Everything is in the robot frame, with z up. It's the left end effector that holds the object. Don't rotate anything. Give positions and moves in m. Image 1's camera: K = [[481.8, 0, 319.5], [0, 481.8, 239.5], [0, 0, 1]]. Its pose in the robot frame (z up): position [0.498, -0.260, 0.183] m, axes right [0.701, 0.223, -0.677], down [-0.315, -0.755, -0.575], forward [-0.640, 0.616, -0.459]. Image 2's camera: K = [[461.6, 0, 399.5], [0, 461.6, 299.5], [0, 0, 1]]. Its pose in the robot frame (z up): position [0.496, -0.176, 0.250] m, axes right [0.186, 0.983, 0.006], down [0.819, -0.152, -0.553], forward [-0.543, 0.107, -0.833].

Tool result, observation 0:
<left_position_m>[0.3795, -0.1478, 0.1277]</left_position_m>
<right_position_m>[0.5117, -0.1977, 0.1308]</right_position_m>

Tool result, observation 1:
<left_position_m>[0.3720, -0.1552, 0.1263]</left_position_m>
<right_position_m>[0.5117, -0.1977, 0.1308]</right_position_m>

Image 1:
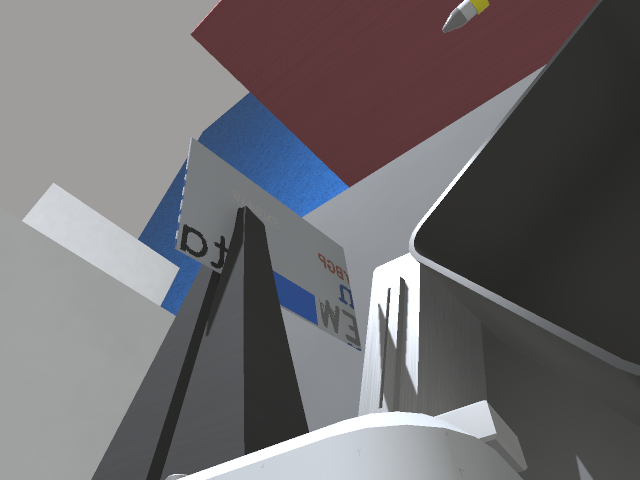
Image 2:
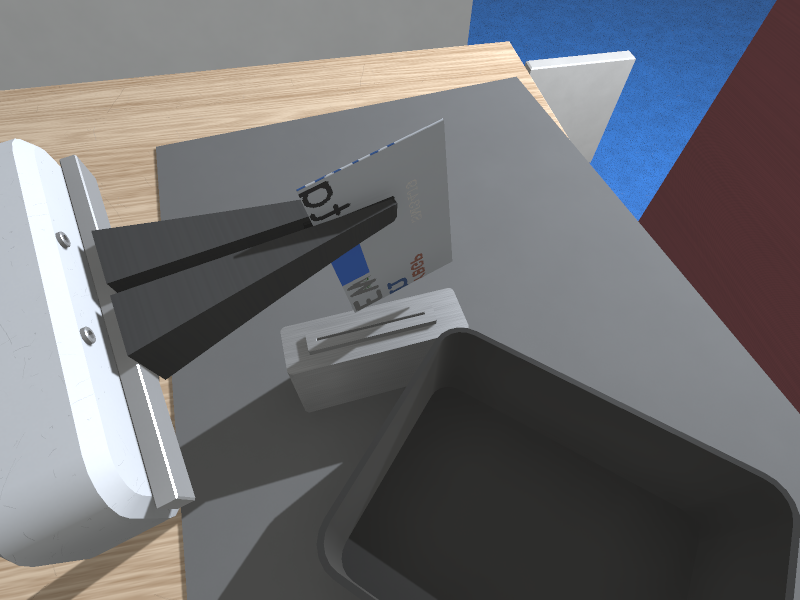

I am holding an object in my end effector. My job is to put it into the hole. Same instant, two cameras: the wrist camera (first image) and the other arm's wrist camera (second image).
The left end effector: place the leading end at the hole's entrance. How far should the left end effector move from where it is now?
[0.0119, -0.0183, -0.0124]

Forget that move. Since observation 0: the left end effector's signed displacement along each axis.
[-0.0075, -0.0074, -0.0014]

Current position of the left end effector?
[0.3720, -0.1552, 0.1263]
